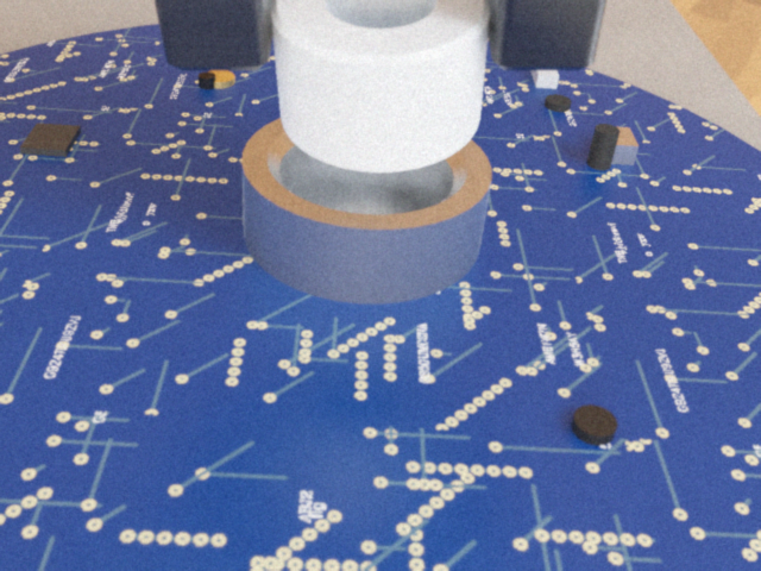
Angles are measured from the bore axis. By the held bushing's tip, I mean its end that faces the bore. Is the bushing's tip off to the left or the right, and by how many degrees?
The right, 4°

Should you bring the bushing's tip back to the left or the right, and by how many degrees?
The left, 4°

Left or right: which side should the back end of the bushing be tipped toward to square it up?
Right

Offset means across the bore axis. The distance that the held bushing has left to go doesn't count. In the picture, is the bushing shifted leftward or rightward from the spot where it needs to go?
It's shifted rightward.

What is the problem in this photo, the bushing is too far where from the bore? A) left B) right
B

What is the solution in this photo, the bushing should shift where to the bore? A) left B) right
A

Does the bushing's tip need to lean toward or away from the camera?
It needs to lean toward the camera.

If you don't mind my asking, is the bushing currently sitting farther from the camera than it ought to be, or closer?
closer
